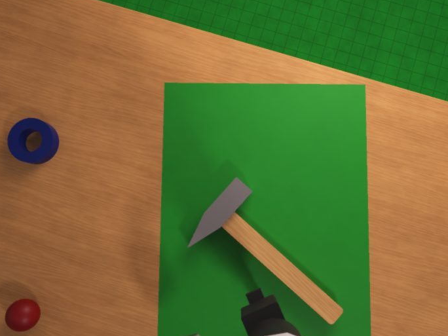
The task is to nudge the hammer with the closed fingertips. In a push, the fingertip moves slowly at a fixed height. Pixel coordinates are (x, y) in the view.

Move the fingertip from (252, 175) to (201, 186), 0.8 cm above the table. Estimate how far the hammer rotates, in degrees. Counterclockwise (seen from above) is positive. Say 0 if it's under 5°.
38
